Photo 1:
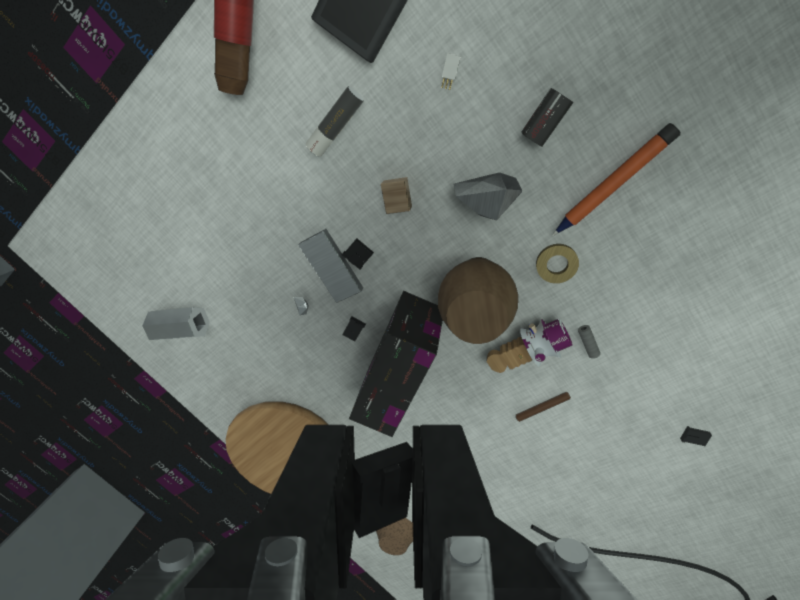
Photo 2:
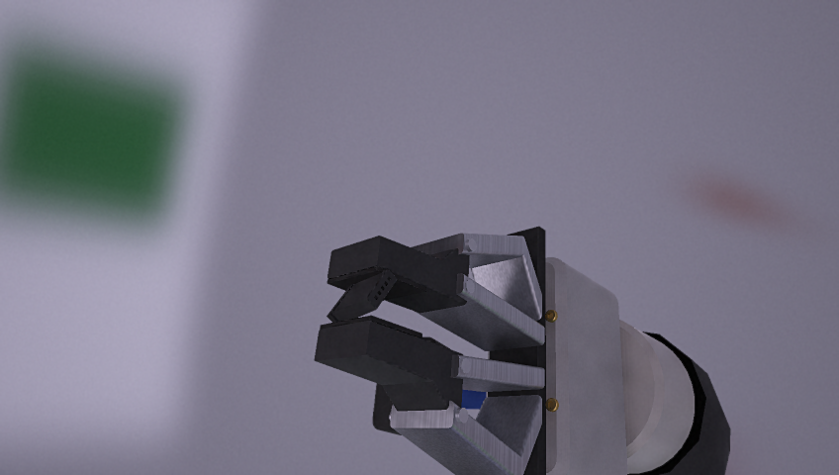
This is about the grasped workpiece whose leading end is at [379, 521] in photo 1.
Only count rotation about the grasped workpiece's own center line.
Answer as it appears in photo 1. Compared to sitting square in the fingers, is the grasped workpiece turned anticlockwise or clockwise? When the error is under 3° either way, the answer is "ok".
Anticlockwise

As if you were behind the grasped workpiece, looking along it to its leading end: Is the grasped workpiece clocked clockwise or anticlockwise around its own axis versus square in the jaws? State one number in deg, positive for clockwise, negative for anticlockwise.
-31

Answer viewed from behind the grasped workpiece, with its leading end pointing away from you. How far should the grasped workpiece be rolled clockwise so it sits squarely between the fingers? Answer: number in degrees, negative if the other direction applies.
+31
